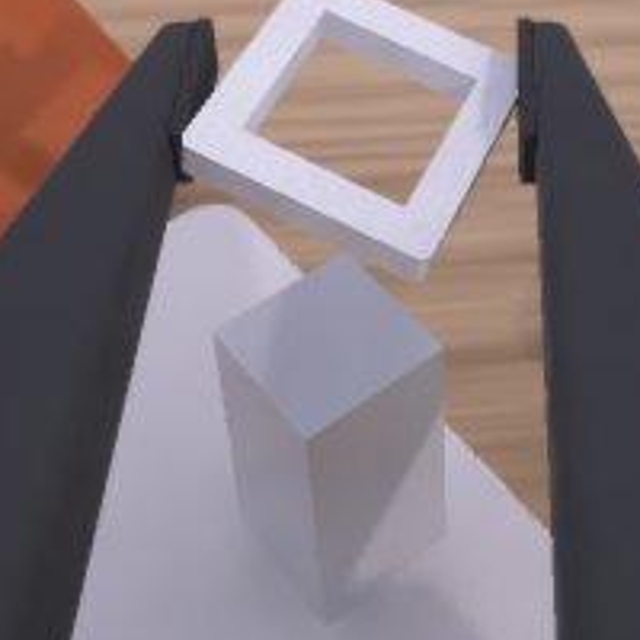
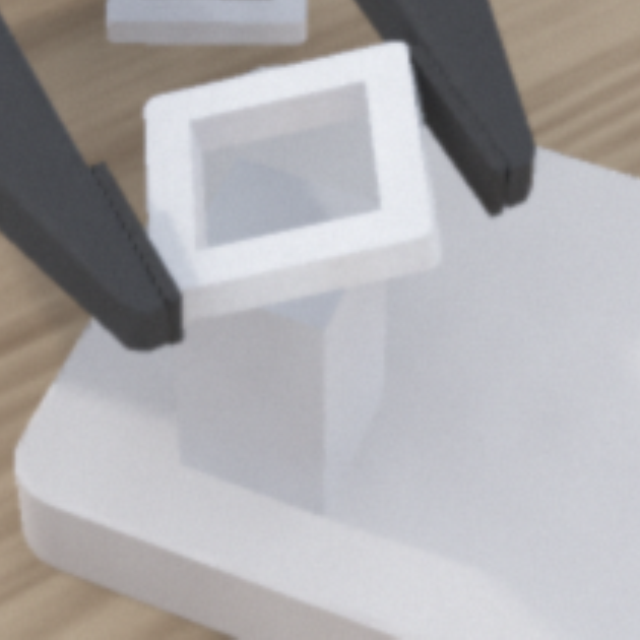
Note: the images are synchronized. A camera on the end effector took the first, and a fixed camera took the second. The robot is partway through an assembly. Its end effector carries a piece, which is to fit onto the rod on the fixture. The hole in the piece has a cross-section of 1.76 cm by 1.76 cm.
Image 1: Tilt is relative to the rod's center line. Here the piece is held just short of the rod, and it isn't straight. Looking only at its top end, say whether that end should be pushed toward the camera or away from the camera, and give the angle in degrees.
Away from the camera, 12°
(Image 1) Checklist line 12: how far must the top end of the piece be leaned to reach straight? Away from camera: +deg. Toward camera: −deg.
12°
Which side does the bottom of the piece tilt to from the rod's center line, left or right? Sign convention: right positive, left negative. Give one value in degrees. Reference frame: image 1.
-9
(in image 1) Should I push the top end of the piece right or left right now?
Left
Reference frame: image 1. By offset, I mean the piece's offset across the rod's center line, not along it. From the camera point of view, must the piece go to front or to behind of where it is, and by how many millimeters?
To front, 9.5 mm
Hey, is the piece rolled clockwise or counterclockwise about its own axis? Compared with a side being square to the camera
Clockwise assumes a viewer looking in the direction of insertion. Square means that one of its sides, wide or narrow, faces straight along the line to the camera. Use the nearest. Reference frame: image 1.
clockwise
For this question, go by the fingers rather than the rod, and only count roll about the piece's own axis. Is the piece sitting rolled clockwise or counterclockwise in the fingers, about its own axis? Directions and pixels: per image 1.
clockwise
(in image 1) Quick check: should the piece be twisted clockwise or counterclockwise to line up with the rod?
clockwise
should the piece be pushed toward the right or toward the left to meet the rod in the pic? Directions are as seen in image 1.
toward the left
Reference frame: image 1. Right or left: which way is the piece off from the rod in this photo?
It's off to the right.
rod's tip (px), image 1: (327, 339)
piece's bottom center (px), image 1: (357, 130)
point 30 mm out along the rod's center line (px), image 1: (308, 126)
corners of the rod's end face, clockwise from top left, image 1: (212, 330), (346, 250), (443, 347), (305, 440)
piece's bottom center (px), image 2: (294, 196)
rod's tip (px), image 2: (280, 241)
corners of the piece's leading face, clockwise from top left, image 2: (157, 131), (415, 72), (443, 268), (165, 329)
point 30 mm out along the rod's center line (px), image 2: (278, 45)
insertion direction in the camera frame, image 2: [0.01, 0.70, 0.71]
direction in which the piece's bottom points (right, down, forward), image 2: [0.25, 0.74, 0.62]
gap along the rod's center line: 20.1 mm
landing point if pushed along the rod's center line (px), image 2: (295, 323)
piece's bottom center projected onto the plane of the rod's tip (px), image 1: (365, 265)
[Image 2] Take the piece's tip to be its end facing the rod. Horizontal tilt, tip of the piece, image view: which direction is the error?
Right
